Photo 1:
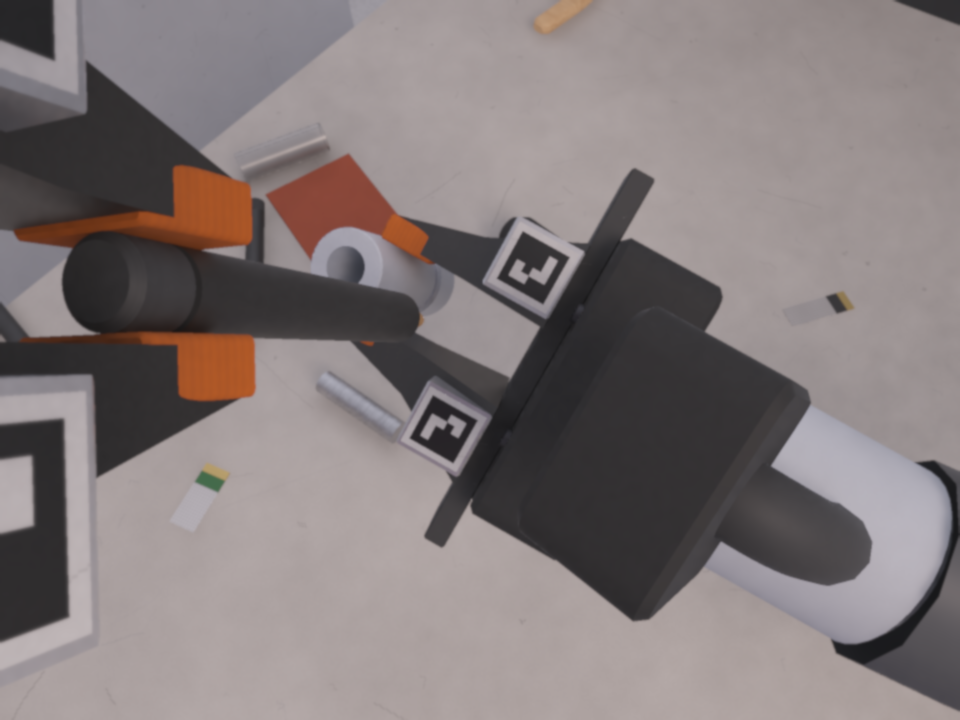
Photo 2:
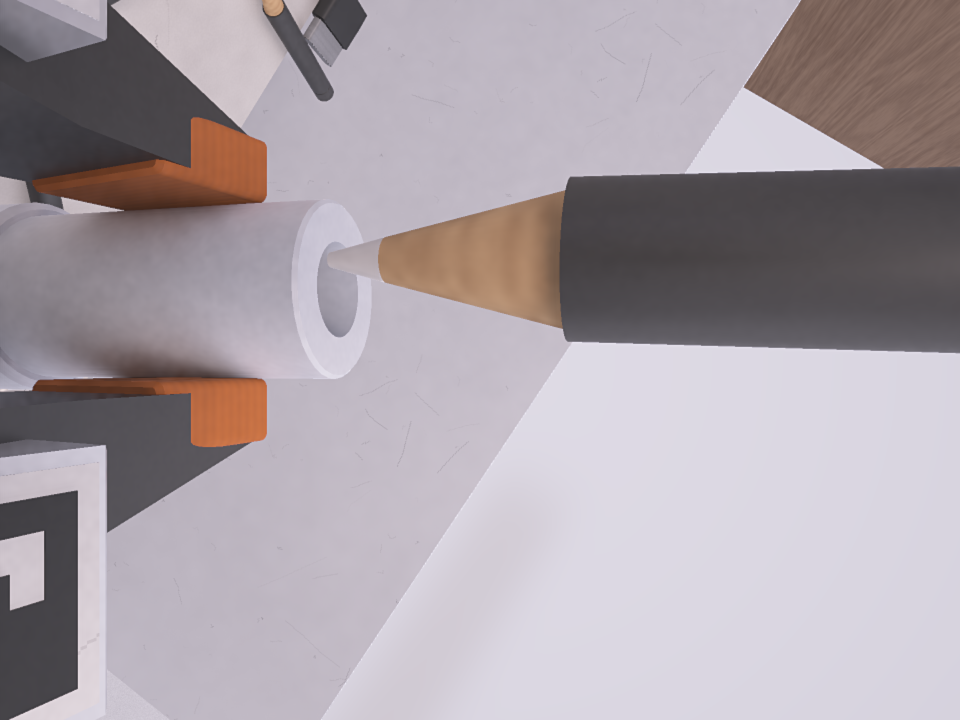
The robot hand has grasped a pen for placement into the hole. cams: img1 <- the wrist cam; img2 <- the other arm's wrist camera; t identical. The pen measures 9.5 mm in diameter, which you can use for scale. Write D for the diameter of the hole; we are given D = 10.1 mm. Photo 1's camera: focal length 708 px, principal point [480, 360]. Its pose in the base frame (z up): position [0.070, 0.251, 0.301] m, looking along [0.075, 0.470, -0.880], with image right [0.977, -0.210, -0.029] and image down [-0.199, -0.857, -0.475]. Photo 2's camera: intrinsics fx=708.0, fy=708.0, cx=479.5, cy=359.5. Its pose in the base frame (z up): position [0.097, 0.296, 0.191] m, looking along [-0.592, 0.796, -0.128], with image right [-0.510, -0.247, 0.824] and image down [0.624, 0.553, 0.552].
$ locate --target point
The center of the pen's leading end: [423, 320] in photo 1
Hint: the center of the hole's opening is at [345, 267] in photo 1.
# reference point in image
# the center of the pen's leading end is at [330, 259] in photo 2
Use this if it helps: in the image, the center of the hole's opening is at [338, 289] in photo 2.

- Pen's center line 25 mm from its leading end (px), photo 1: [375, 314]
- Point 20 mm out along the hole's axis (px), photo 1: [301, 259]
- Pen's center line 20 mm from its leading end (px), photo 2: [653, 260]
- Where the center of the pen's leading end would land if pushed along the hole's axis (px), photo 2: [165, 265]
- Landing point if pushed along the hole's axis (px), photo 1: [442, 321]
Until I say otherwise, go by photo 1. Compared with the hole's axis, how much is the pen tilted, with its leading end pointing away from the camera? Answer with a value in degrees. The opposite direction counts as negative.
0.9
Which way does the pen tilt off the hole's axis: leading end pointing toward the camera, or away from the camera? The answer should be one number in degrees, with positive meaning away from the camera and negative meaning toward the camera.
0.9
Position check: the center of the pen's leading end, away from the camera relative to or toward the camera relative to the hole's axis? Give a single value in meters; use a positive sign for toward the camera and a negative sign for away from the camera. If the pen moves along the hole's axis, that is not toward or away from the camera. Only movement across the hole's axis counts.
0.0256
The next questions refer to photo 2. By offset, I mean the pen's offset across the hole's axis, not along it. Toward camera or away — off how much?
27.3 mm toward the camera.
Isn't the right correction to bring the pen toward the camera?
No
